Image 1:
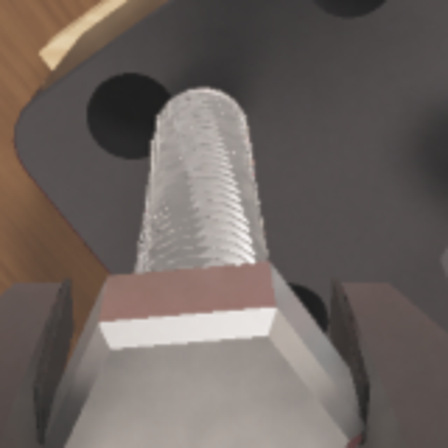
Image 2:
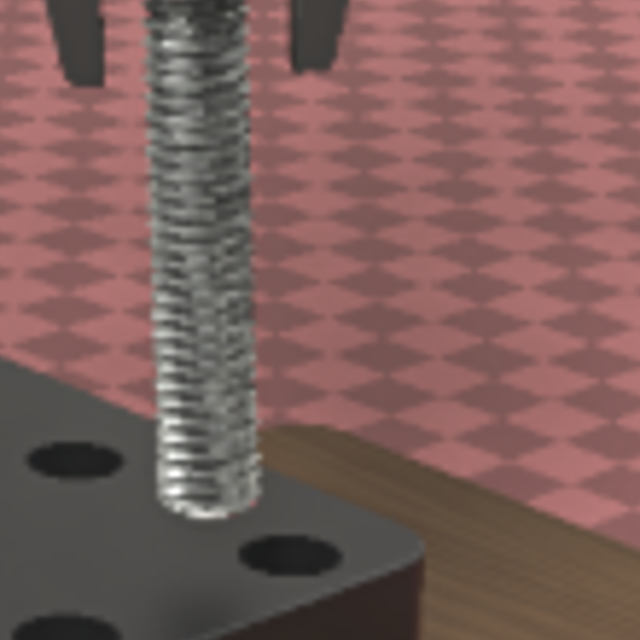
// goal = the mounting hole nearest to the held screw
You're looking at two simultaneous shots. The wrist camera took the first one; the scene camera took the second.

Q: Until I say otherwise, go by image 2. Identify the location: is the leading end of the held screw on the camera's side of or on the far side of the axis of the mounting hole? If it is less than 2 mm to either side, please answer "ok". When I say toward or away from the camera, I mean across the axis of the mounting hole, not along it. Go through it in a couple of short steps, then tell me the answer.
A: Image 2: tip at (208, 499), mounting hole at (290, 555)
Image 1: tip at (201, 131), mounting hole at (131, 116)
Let g be the gap along the axis, d the offset away from image 2's camera, and s the offset to the right in image 2
s ≈ -13.0 mm
In image 2 it looks 8.2 mm out along the axis: 0.92 g + 0.4 d = 8.2
In image 1 it looks -2.2 mm out along the axis: 0.31 g + 0.92 d + 0.22 s = -2.2
Solving: g = 10.1 mm, d = -2.7 mm
Answer: Camera's side

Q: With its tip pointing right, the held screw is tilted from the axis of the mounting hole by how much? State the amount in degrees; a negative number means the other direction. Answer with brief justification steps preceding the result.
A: Tip at (208, 499)
50 mm back along its center line: (200, 192)
If it were straight, that would be at (216, 189)
The difference has a component of 16.0 px left
At about 6.73 px/mm, that's 16.0 / 6.73 = 2.4 mm
Its back end leans asin(2.4 / 50) = 3° that way, so its tip points right
Answer: 3

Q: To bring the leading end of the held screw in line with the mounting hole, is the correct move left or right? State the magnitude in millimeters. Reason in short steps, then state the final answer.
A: Tip at (208, 499), mounting hole at (290, 555)
Gap along the axis ≈ 10.2 mm
Pushed straight in, it lands at (207, 559)
Its miss has a component of 83.0 px left
Scale that way ≈ 6.38 px/mm
Offset = 83.0 / 6.38 = 13.0 mm
Answer: 13.0 mm right

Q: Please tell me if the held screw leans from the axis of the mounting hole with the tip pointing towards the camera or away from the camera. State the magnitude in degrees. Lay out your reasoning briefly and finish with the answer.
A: If it were straight, the held screw would be seen about 67° from end-on
It's seen about 66° from end-on
Its back end leans 67 - 66 = 1° towards the camera, so its tip points away from the camera
Answer: 1 deg away
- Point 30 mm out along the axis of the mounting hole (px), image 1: (108, 173)
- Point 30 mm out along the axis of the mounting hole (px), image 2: (296, 376)
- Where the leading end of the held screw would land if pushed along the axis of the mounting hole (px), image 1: (204, 114)
